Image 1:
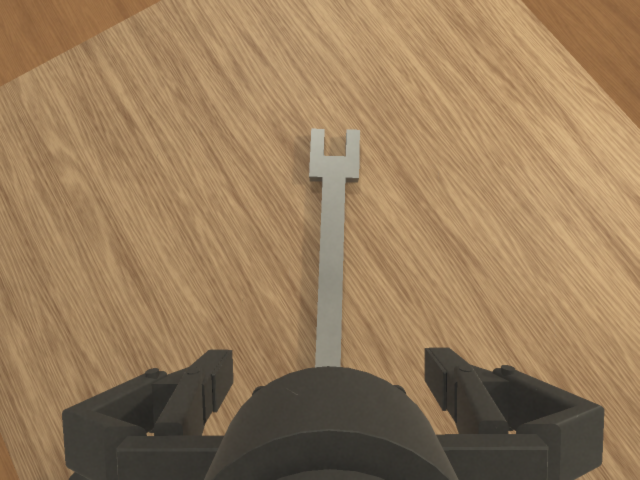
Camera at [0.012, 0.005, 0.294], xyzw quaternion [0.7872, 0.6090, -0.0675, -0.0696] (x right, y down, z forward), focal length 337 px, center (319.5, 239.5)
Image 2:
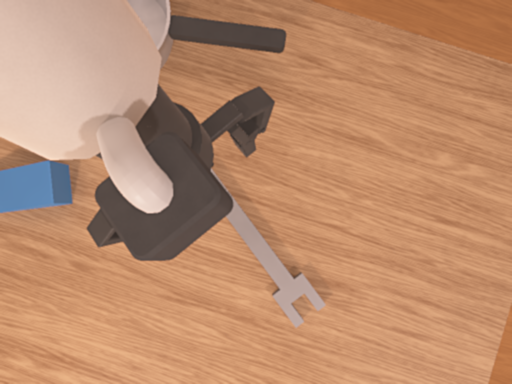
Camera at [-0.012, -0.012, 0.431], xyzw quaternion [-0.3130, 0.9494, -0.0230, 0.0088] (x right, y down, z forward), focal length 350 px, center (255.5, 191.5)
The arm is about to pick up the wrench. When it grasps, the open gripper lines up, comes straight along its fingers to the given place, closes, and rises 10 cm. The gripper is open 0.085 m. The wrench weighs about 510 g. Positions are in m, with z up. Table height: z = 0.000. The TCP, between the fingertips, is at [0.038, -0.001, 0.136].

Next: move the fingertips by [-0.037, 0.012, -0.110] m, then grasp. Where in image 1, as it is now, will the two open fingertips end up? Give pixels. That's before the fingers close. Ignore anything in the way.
[277, 289] and [384, 288]

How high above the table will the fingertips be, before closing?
0.026 m

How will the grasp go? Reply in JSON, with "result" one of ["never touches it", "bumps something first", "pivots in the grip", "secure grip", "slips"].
{"result": "never touches it"}
